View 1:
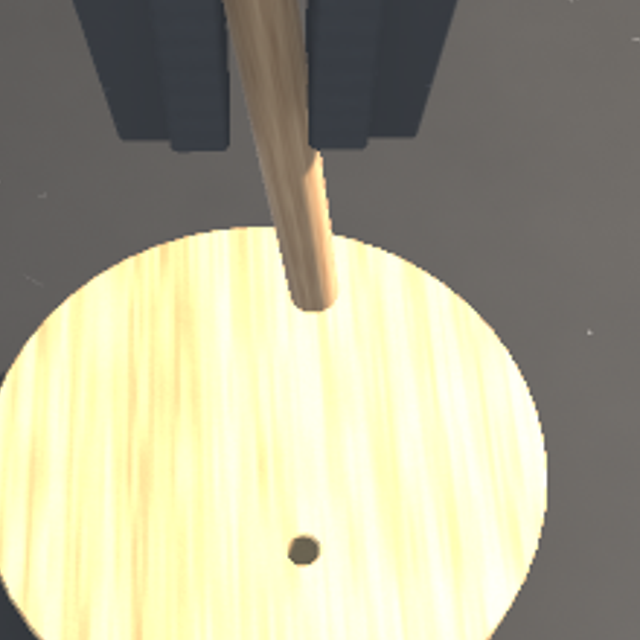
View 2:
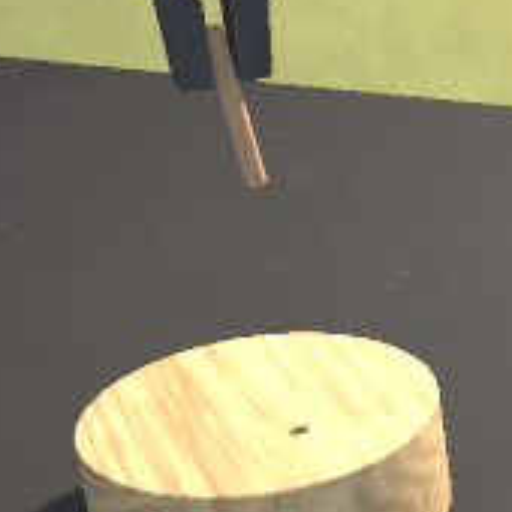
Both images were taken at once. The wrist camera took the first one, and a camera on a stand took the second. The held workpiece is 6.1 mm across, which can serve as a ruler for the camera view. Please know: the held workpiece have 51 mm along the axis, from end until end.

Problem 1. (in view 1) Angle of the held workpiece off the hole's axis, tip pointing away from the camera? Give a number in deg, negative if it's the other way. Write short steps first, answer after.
Tip at [314, 292]
30 mm back along its center line: [284, 129]
If it were straight, that would be at [323, 105]
The difference has a component of 22.9 px towards the camera
At about 8.05 px/mm, that's 22.9 / 8.05 = 2.8 mm
Its back end leans asin(2.8 / 30) = 5° that way, so its tip points away from the camera
Final answer: +5
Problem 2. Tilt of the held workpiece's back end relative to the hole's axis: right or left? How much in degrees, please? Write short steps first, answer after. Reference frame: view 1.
Tip at [314, 292]
30 mm back along its center line: [284, 129]
If it were straight, that would be at [323, 105]
The difference has a component of 37.5 px left
At about 10.42 px/mm, that's 37.5 / 10.42 = 3.6 mm
Its back end leans asin(3.6 / 30) = 7° that way, so its tip points right
Final answer: left, 7°
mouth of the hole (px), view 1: [302, 549]
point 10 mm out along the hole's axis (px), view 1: [303, 529]
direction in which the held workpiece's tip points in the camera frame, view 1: [0.12, 0.29, 0.95]
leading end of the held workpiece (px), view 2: [257, 183]
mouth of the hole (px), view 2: [297, 430]
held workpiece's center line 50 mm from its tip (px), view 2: [211, 30]
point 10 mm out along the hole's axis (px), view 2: [293, 402]
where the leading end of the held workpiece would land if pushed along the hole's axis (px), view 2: [297, 430]
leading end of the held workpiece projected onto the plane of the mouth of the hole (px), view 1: [302, 549]
